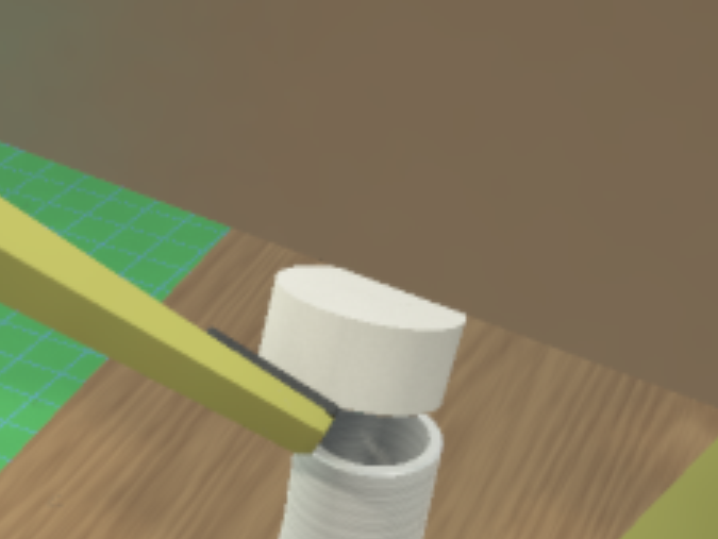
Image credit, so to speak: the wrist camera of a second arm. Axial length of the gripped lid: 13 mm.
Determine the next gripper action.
Tilt the gripped lid's tail end 5° left and 14° closer to the camera, pivoting on its bottom. Shift the gripped lid 4.3 mm right and 2.4 mm farther from the camera. Then guide it straight on.
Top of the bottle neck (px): [370, 431]
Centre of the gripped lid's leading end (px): [349, 381]
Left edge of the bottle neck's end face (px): [300, 421]
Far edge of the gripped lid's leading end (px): [352, 354]
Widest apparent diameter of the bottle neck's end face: 141 px
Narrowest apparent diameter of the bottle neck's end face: 77 px
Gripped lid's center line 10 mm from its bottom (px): [366, 315]
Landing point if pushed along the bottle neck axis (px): [340, 436]
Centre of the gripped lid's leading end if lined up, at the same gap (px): [379, 376]
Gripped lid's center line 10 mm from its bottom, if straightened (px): [359, 320]
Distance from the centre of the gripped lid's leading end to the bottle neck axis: 4.9 mm
